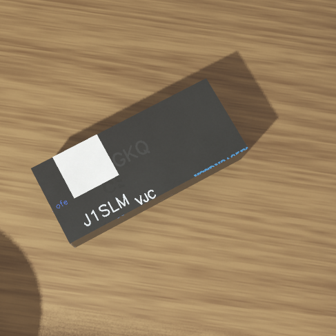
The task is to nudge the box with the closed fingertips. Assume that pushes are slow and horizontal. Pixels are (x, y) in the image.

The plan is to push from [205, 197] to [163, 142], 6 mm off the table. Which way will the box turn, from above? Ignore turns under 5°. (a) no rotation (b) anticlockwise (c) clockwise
b

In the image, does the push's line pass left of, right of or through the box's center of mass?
Right of it

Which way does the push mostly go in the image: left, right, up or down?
up
